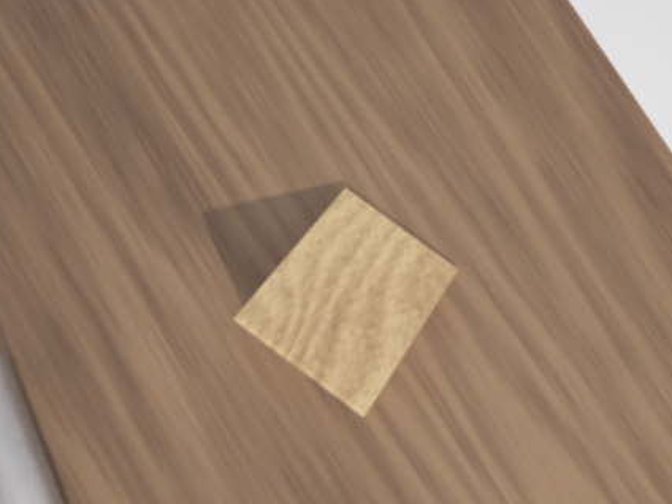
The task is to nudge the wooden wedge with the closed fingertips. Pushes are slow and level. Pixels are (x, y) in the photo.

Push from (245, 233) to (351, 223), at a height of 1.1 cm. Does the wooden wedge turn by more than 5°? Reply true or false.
true
